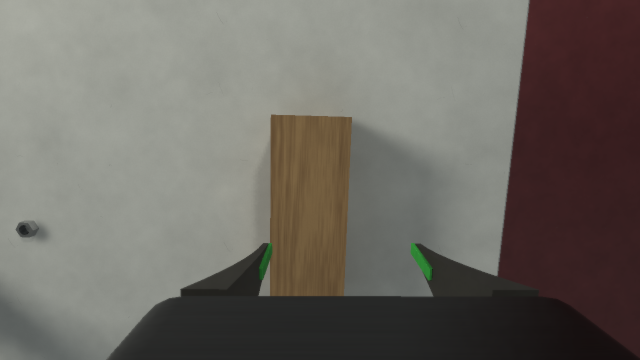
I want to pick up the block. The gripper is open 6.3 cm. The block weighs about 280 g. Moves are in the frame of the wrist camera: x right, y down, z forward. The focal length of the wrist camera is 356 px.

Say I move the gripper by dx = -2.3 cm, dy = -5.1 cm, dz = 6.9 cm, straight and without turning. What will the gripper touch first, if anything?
Nothing

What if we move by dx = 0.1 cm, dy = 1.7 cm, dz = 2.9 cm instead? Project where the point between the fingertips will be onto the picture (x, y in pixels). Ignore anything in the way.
[339, 270]

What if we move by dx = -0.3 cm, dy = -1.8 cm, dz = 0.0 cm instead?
[335, 208]

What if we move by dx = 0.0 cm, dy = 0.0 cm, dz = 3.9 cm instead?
[337, 234]

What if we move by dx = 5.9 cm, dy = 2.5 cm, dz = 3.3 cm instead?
[445, 282]

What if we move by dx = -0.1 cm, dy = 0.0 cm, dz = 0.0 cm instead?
[339, 248]

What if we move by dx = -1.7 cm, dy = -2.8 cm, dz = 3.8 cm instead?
[306, 185]

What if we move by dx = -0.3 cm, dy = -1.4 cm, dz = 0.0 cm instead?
[335, 218]

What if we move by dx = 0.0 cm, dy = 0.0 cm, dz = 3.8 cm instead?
[338, 235]
